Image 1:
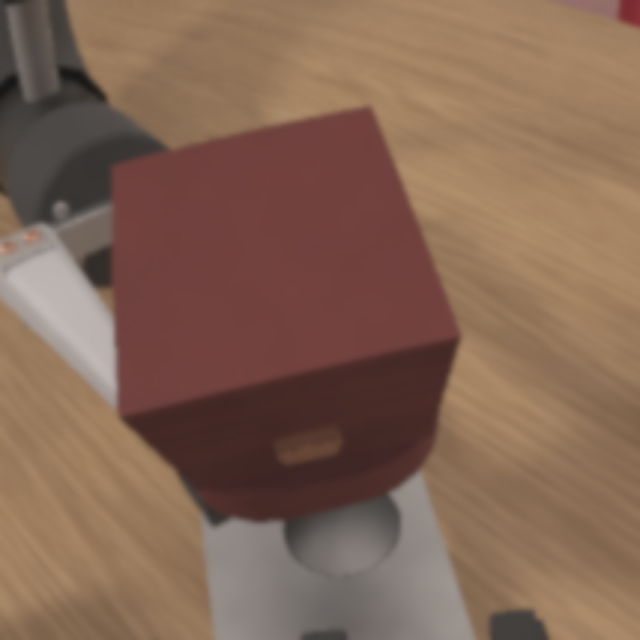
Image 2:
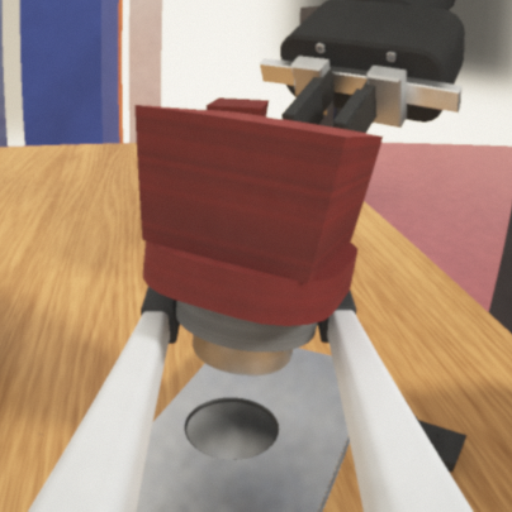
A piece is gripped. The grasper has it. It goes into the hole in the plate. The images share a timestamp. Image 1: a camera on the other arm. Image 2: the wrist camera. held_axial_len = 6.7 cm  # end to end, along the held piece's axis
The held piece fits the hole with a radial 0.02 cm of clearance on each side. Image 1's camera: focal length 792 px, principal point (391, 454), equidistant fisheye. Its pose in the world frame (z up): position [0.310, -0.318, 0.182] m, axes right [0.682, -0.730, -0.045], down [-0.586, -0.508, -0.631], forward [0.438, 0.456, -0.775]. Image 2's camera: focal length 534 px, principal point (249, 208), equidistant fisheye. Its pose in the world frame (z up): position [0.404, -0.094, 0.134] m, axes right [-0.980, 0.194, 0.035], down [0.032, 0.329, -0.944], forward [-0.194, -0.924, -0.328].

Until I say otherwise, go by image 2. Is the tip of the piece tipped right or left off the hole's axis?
left
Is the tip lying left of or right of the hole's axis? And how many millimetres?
right, 2.3 mm
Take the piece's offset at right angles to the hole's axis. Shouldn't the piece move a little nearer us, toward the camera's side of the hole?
No
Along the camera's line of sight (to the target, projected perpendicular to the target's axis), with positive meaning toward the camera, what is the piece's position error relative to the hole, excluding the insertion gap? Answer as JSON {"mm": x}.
{"mm": 2.3}
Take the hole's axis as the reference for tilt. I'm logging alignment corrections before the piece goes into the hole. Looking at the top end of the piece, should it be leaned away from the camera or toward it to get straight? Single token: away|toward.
toward
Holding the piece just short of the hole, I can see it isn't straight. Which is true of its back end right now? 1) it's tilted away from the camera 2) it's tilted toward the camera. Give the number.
1
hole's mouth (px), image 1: (341, 524)
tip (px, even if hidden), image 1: (314, 444)
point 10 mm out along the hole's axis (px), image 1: (338, 502)
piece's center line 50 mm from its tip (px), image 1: (277, 302)
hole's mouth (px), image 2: (231, 426)
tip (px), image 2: (241, 352)
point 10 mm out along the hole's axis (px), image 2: (232, 404)
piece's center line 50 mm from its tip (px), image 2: (266, 184)
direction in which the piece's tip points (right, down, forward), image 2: [-0.14, 0.97, 0.20]
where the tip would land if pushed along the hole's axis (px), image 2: (238, 431)
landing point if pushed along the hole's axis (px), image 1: (329, 523)
